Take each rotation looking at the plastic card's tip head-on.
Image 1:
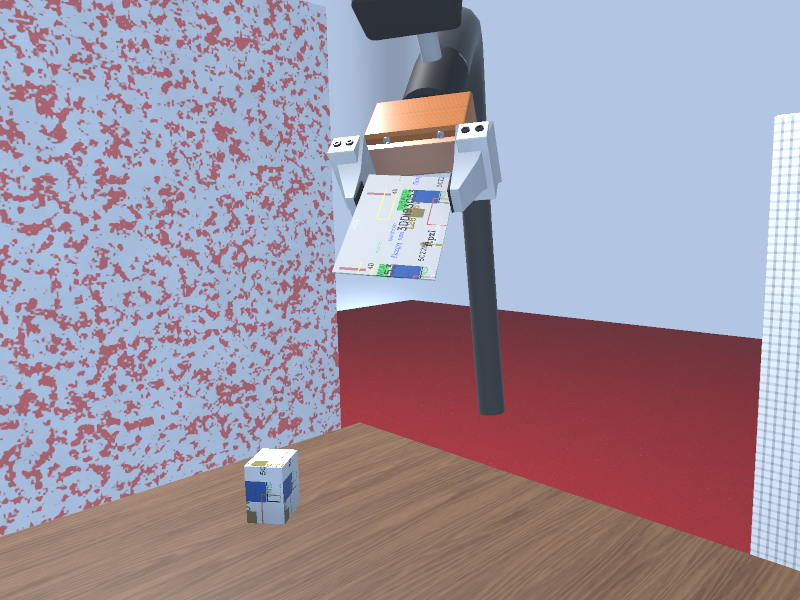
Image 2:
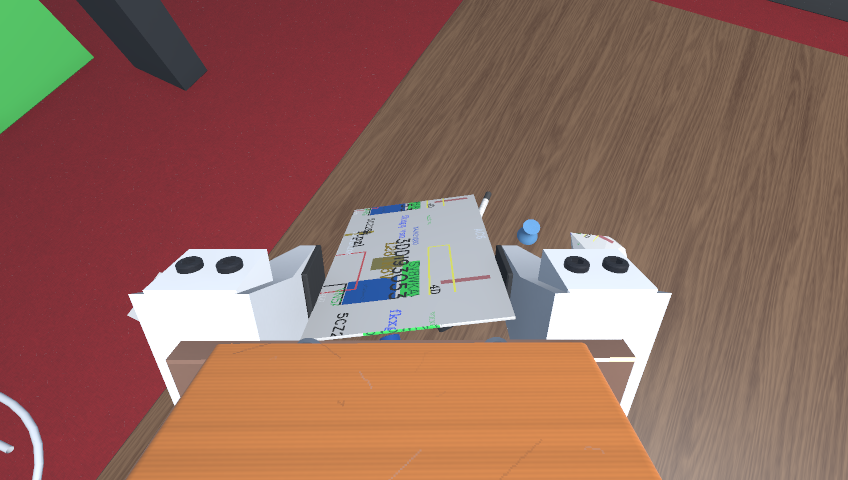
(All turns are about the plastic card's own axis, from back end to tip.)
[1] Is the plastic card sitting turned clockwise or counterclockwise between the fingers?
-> clockwise
